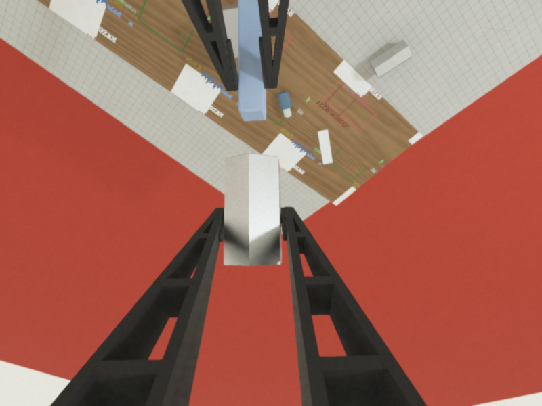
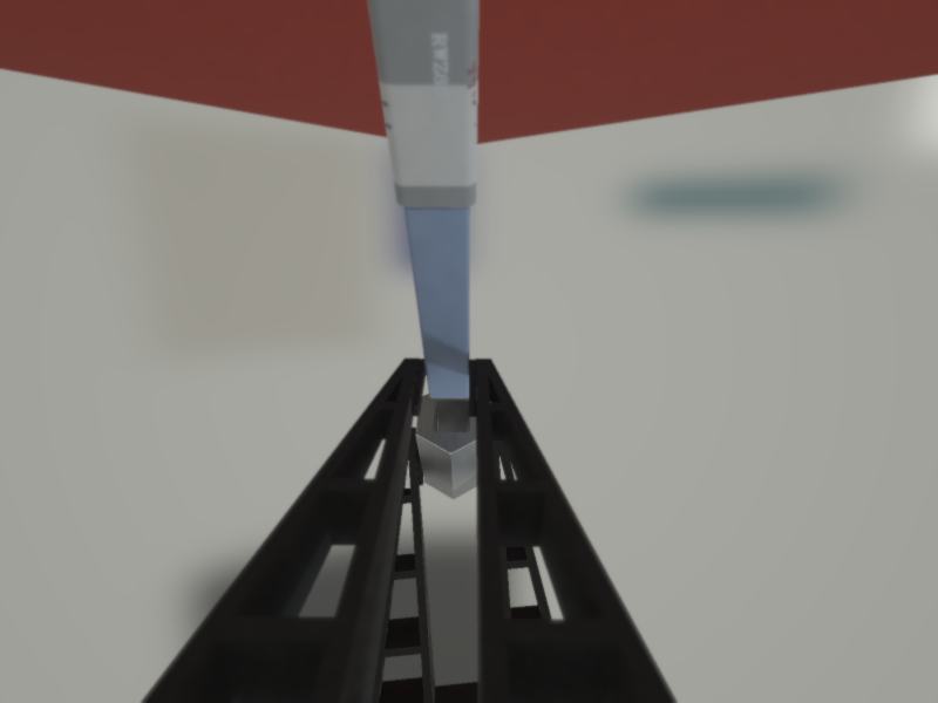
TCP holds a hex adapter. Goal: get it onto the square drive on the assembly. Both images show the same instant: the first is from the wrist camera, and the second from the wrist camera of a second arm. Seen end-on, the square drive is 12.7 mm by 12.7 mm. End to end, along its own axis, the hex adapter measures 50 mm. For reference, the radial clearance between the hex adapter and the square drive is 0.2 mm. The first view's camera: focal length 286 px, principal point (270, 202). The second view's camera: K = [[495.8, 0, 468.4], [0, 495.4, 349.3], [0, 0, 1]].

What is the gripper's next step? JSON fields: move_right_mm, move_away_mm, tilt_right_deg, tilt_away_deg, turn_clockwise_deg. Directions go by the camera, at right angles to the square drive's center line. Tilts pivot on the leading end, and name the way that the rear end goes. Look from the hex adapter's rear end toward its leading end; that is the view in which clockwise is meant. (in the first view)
{"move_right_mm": -0.1, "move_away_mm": -0.1, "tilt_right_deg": 0, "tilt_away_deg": 0, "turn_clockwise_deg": 0}
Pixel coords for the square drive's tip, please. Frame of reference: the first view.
(252, 116)
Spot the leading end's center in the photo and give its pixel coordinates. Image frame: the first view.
(253, 161)
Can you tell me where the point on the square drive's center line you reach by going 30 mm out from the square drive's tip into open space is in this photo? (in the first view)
(253, 173)
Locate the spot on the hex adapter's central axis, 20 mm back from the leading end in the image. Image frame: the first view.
(253, 201)
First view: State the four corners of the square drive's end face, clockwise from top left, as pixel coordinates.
(240, 112), (262, 110), (264, 120), (244, 121)
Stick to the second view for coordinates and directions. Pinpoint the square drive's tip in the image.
(449, 382)
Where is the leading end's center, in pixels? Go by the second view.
(451, 416)
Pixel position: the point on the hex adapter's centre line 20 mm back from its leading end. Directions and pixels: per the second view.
(452, 438)
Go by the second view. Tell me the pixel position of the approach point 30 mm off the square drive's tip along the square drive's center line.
(452, 423)
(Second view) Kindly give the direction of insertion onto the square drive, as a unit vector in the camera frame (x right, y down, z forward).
[0.00, -0.57, -0.82]
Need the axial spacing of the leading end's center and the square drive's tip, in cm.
2.40
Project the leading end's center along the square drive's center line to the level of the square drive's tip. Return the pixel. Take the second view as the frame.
(449, 382)
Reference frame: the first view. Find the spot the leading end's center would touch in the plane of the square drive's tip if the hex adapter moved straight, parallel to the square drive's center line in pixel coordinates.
(253, 116)
